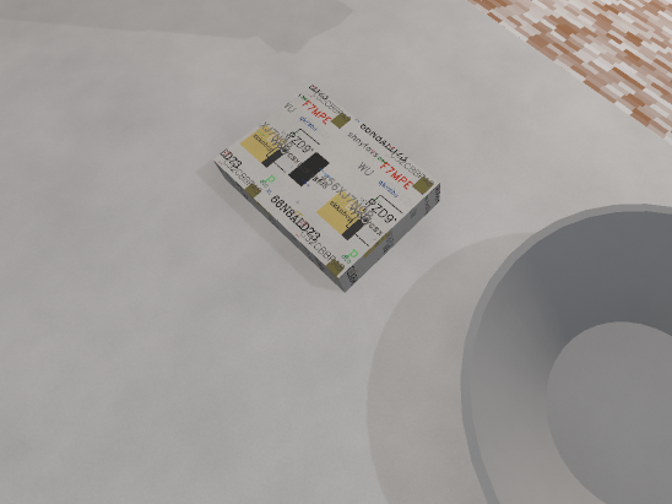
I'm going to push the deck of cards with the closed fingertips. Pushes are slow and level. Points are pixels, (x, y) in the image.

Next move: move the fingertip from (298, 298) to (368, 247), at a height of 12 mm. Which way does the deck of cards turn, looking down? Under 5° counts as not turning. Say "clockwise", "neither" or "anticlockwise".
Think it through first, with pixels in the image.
In the image, it goes mostly right.
The center of mass is at (327, 180).
The push's line passes below the center of mass.
Pushing right, below the center of mass, turns it counterclockwise.
Answer: anticlockwise
